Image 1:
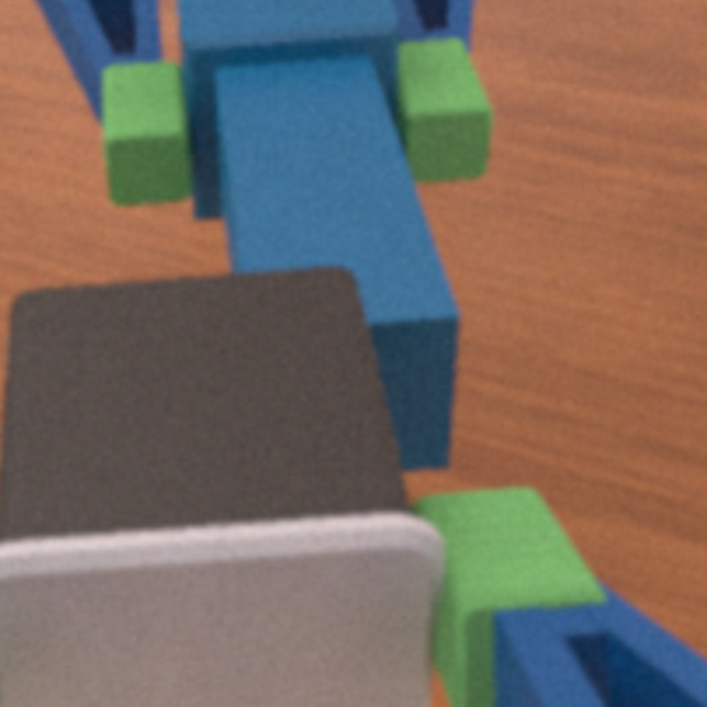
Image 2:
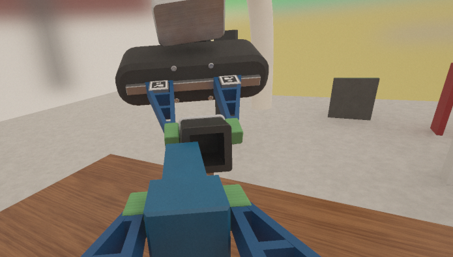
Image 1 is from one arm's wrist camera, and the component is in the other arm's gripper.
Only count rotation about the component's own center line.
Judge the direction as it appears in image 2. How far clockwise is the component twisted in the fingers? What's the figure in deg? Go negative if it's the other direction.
0
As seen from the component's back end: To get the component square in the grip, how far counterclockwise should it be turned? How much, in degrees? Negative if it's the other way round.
0
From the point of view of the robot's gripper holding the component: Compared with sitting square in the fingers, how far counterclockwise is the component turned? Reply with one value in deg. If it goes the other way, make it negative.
0
